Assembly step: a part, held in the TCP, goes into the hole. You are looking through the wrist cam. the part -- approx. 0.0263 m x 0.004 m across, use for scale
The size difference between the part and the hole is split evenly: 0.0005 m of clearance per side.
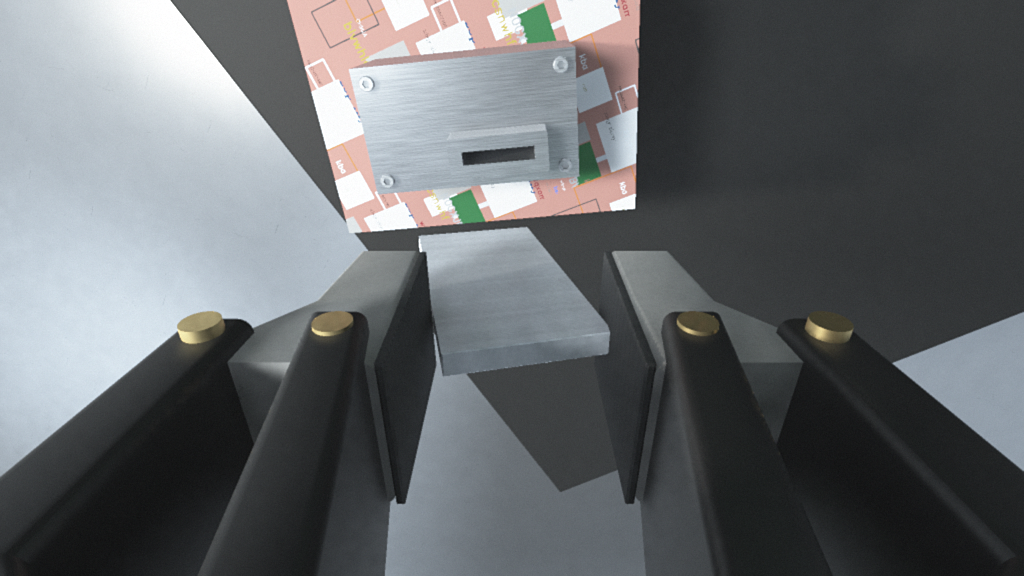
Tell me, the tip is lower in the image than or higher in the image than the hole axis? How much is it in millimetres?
Lower, 0.5 mm
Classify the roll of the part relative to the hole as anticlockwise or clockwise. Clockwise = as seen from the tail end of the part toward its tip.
Clockwise
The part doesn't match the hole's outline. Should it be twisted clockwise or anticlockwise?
anticlockwise
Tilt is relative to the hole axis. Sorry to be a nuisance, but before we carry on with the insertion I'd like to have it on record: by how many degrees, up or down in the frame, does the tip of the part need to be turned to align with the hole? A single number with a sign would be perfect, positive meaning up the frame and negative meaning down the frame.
+4°
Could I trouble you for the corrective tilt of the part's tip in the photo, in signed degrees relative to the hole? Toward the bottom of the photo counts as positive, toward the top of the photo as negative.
-4°
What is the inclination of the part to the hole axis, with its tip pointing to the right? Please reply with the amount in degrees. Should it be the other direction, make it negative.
-13
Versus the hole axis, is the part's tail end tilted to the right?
Yes
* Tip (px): (474, 239)
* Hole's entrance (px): (498, 155)
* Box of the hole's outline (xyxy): [461, 145, 535, 165]
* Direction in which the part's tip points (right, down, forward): [-0.23, -0.41, 0.88]
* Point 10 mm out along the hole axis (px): (497, 163)
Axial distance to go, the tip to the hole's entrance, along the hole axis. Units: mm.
Unclear from nearly end-on: probably 60 to 81 mm. A side view would help.
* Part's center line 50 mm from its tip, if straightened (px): (452, 366)
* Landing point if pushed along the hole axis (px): (488, 157)
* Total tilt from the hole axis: 14°
